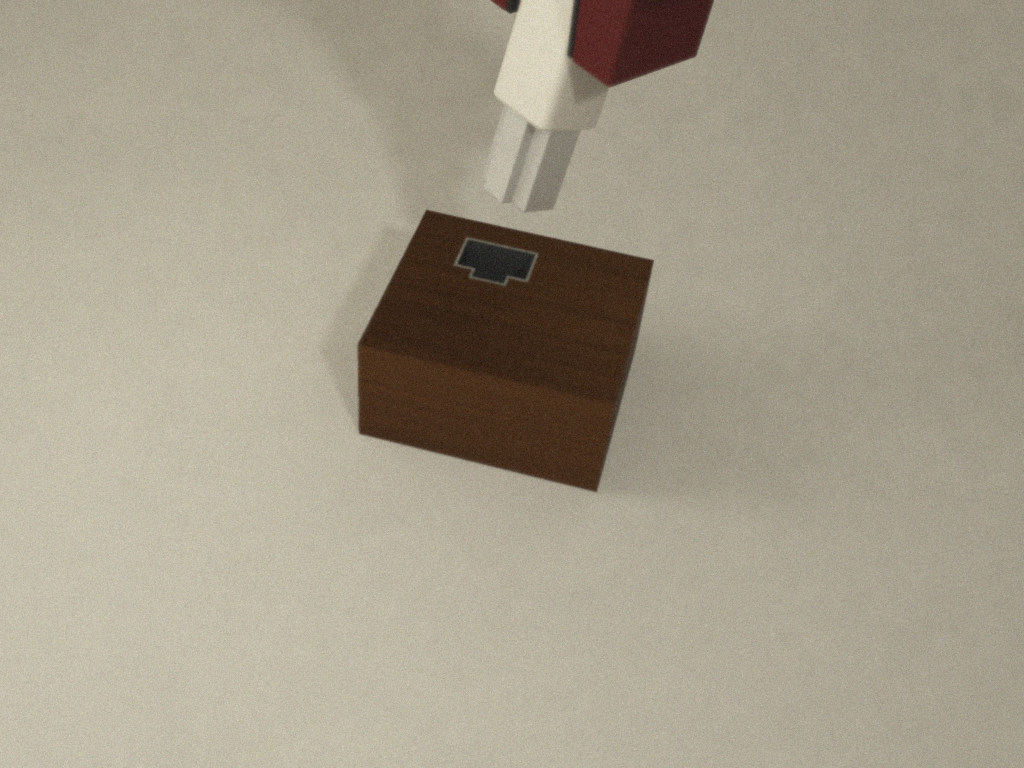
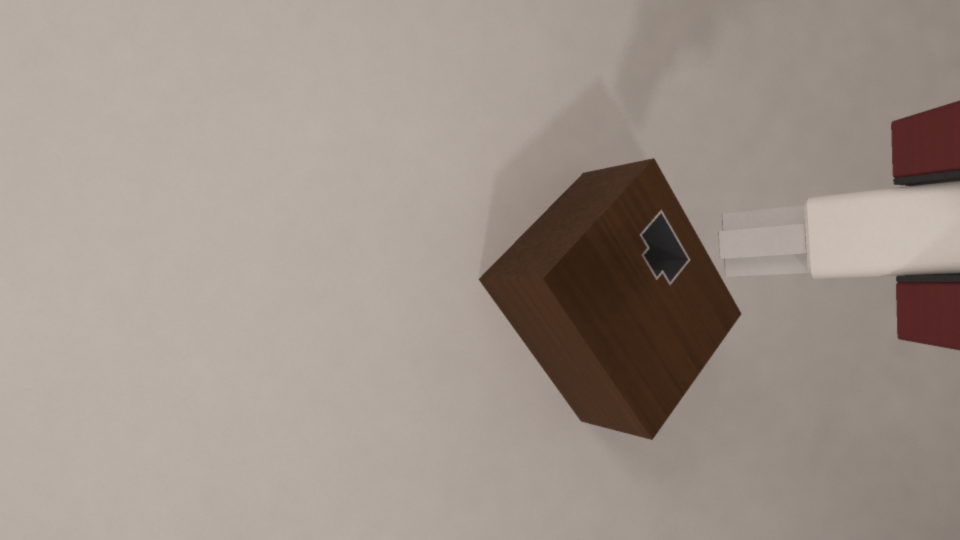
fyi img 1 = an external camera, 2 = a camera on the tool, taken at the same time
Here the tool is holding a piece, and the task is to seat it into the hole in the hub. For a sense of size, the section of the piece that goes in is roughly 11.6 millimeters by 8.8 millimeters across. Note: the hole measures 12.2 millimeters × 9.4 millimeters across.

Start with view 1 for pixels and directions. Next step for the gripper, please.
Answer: Tilt the piece's tail end 11° left and 12° towards the camera, pivoting on its tip. Roll it 39° counterclockwise, as seen from its tail end. Shift the piece 2.4 mm left and 1.8 mm towards the camera. Then guide it straight in.
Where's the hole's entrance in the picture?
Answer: (496,259)
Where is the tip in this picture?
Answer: (517,194)
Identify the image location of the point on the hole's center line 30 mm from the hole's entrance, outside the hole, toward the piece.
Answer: (509,111)
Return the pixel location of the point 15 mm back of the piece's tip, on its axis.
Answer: (543,112)
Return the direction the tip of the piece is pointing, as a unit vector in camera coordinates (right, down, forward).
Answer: [-0.28, 0.80, 0.53]
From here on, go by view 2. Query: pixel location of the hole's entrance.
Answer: (665,247)
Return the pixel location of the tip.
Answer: (729,245)
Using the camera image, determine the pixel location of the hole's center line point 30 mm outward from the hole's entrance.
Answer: (806,239)
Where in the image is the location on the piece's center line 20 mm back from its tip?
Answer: (847,236)
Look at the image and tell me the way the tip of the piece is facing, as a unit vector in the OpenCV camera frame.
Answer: [-0.76, 0.05, 0.65]
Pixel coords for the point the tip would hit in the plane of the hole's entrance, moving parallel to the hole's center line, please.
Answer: (675,248)
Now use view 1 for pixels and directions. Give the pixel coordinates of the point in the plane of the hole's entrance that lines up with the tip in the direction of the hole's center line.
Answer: (511,254)
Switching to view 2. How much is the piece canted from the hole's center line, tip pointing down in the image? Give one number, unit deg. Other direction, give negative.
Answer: 1
